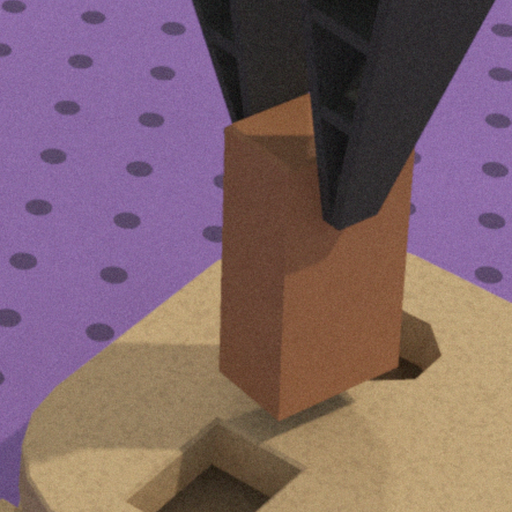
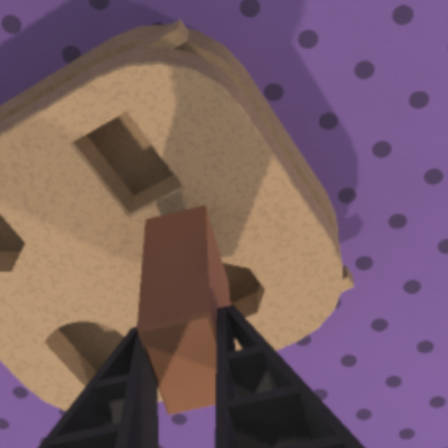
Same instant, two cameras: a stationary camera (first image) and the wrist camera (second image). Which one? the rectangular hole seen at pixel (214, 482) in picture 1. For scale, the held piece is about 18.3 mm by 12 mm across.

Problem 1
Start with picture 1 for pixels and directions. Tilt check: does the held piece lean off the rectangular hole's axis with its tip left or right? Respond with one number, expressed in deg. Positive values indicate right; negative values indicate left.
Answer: 6

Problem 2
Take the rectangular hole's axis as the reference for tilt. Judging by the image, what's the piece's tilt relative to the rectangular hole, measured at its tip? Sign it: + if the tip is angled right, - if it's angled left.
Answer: 6°

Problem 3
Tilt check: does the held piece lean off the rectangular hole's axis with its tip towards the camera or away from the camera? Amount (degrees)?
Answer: towards, 2 deg

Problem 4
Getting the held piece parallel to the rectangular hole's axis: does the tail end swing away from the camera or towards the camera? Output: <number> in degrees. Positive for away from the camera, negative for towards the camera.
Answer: -2

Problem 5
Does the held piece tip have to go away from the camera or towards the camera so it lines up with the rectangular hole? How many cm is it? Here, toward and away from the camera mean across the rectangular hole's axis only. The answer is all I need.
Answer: towards, 1.82 cm

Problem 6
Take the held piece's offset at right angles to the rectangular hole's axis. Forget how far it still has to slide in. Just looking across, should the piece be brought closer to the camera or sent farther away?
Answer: closer

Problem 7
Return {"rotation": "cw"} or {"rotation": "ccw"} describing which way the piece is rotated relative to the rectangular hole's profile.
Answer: {"rotation": "cw"}

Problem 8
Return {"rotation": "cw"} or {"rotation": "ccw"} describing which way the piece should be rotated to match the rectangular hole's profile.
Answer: {"rotation": "ccw"}

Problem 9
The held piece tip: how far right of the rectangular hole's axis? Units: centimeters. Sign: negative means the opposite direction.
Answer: 0.89
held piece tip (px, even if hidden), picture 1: [307, 372]
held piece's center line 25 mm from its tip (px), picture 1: [316, 204]
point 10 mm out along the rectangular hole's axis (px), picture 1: [224, 420]
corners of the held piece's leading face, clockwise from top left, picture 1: [225, 375], [335, 326], [391, 369], [279, 420]
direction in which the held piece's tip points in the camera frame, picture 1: [0.06, 0.78, 0.63]
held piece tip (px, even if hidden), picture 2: [187, 250]
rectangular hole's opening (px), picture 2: [127, 165]
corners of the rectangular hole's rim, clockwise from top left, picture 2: [72, 143], [125, 112], [181, 187], [129, 215]
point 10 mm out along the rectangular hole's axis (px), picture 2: [120, 192]
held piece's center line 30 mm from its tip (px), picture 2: [188, 342]
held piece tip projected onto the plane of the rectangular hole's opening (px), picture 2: [189, 238]
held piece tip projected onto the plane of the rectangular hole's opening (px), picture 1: [303, 397]
